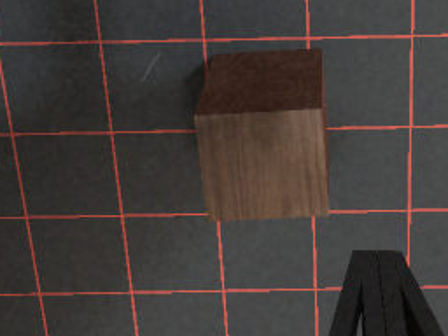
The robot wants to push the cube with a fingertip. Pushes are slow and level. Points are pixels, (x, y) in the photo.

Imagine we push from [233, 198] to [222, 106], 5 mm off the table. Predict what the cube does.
It slides, and turns clockwise by about 30° (seen from above).

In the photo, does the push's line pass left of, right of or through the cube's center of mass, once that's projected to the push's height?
Left of it

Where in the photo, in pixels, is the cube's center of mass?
[268, 129]

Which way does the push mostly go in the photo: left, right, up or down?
up
